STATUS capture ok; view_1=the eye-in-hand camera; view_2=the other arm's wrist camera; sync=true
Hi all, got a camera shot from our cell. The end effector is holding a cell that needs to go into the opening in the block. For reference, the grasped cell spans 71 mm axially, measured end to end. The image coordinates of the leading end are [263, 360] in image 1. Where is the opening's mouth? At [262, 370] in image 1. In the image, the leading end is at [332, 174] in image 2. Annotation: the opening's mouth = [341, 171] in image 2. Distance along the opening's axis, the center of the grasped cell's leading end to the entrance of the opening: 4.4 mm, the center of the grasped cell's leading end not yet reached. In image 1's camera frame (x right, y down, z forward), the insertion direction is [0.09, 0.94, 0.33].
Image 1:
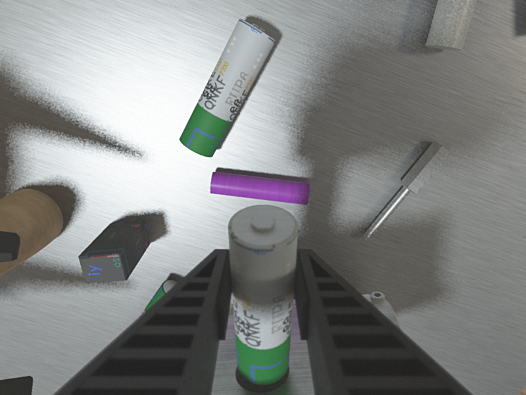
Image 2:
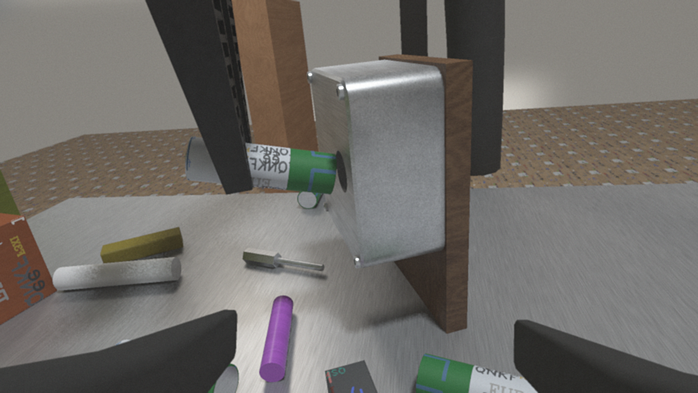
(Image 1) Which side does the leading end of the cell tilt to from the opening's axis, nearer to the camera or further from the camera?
further
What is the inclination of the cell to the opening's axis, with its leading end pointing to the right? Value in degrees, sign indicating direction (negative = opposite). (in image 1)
-4
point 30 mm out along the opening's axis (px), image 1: [254, 308]
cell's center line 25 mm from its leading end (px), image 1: [263, 320]
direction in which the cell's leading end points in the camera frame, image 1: [0.00, 0.82, 0.57]
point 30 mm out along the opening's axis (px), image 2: [283, 181]
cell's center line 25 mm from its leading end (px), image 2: [284, 168]
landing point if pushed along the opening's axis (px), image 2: [341, 172]
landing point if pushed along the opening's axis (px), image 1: [263, 369]
